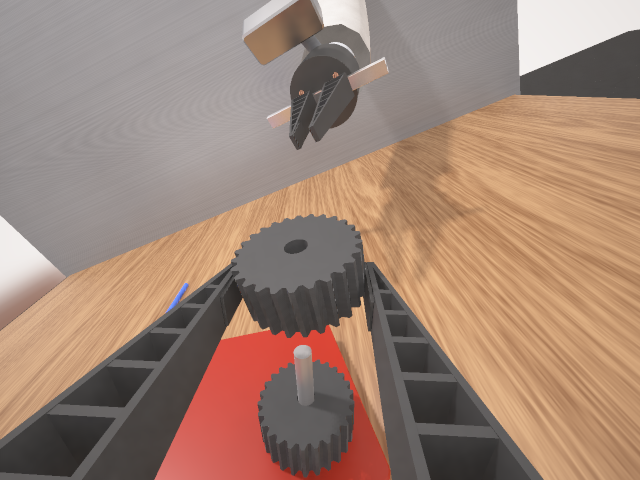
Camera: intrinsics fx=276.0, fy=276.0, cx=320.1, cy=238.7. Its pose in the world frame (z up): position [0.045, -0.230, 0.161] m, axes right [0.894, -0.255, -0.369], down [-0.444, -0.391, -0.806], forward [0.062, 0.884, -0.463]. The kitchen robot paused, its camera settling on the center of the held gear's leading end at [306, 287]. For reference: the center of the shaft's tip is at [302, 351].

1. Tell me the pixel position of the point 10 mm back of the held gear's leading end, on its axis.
[301, 266]
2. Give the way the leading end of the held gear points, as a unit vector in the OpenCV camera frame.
[0.17, 0.83, 0.54]
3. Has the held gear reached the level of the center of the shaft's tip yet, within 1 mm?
no
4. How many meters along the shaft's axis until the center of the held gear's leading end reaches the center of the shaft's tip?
0.0312 m
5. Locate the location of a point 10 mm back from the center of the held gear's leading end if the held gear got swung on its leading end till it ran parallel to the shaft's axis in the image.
[305, 263]
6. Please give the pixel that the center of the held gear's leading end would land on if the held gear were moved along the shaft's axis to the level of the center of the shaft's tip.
[310, 351]
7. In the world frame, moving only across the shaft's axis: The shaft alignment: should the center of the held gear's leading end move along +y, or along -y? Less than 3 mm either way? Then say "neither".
neither
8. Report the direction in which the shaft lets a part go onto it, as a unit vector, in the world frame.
[-0.35, 0.00, -0.94]
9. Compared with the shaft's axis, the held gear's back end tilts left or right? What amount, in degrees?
9° left
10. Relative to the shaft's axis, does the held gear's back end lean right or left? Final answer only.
left
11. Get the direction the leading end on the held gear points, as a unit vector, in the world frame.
[-0.18, 0.11, -0.98]
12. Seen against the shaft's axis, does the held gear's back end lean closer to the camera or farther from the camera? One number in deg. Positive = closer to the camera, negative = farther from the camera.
8
